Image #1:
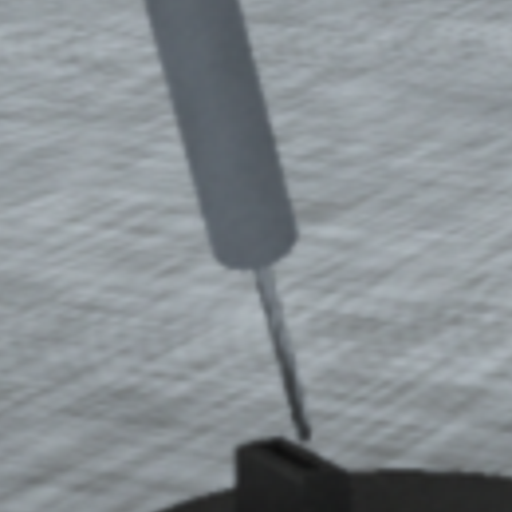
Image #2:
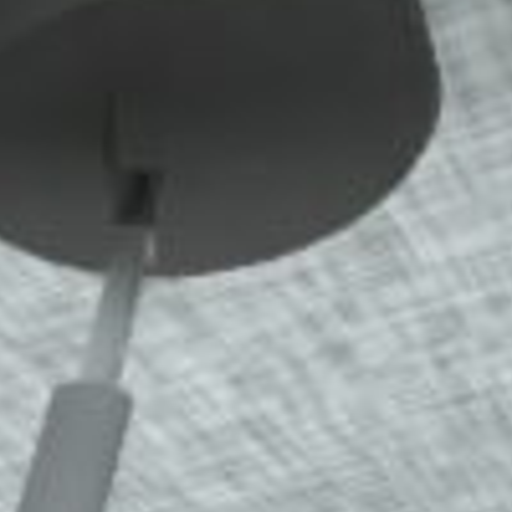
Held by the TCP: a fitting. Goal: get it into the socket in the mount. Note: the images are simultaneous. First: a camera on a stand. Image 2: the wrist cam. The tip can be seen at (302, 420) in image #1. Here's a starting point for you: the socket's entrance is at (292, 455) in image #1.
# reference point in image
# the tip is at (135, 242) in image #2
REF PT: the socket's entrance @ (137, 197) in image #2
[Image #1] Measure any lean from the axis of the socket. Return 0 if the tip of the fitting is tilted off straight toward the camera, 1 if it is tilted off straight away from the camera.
1
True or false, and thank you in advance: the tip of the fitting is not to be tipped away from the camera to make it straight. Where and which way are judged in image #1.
True
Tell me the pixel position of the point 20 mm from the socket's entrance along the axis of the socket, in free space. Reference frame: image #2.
(156, 389)
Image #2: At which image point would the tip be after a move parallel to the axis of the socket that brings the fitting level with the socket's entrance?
(132, 210)
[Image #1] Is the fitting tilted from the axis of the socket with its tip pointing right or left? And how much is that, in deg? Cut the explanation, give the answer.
Right, 12°
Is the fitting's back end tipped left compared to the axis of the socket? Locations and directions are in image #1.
Yes
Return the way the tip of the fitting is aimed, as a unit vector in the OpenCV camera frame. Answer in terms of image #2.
[0.30, -0.81, 0.51]
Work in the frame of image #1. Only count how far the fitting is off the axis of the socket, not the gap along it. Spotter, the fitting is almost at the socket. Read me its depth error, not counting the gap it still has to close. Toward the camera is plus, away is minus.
+2.0 mm
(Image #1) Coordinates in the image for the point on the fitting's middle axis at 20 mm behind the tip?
(243, 197)
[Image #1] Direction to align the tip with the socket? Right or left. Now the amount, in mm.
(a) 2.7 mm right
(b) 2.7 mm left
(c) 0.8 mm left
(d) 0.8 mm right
c
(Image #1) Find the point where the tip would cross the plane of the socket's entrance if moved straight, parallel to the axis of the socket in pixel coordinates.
(302, 464)
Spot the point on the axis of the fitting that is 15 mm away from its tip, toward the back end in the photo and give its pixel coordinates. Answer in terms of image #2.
(95, 387)
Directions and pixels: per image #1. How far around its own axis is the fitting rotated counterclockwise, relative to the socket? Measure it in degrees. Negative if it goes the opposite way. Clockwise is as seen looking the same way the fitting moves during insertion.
-28
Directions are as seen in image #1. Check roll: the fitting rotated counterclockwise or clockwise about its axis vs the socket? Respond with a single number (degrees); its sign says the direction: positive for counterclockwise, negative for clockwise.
-28
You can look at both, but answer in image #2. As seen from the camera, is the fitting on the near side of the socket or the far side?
far
